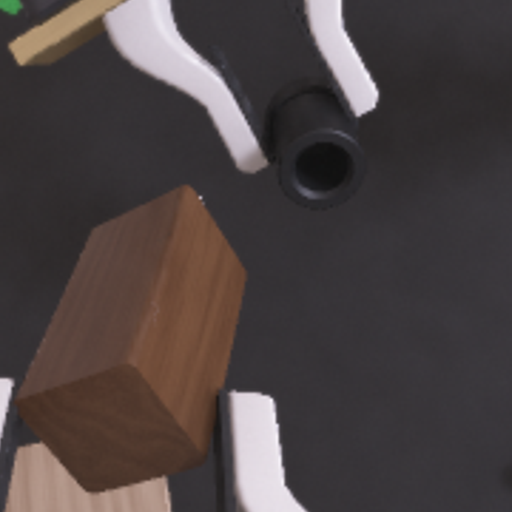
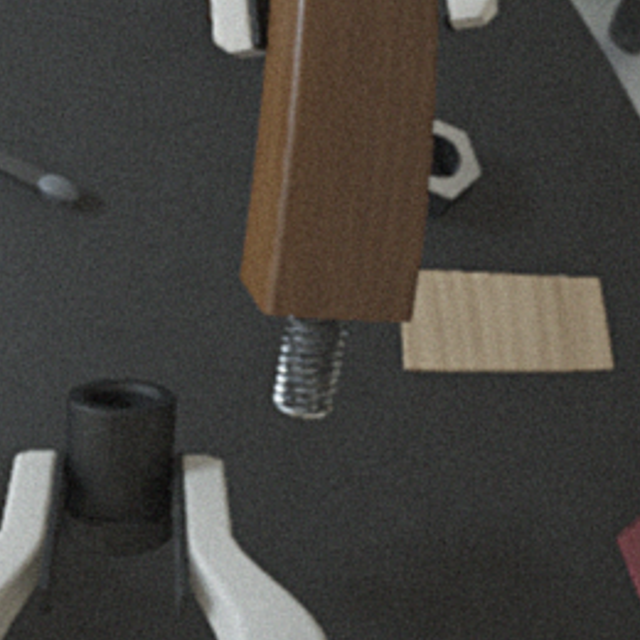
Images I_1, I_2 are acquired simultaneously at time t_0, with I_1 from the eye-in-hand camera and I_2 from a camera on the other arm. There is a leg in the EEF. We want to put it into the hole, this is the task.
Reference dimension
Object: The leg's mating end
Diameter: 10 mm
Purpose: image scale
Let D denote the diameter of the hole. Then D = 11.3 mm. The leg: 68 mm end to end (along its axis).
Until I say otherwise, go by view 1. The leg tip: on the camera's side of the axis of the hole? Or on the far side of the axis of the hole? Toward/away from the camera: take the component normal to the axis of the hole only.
far side

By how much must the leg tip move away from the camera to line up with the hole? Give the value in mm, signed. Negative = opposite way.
-6.1

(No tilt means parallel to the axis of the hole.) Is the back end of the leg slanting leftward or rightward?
It slants leftward.

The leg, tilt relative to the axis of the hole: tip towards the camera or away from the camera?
away

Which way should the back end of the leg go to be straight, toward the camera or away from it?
Away from the camera, by 3°.
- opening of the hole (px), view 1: (322, 171)
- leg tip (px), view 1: (182, 208)
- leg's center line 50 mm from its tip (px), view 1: (134, 357)
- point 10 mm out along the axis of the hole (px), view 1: (327, 195)
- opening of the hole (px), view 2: (122, 394)
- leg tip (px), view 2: (302, 406)
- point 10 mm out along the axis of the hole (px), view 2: (123, 338)
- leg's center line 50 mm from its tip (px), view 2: (344, 92)
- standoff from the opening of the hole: 0.6 mm
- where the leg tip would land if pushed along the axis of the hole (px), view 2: (302, 409)
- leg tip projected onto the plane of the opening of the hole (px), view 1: (182, 207)
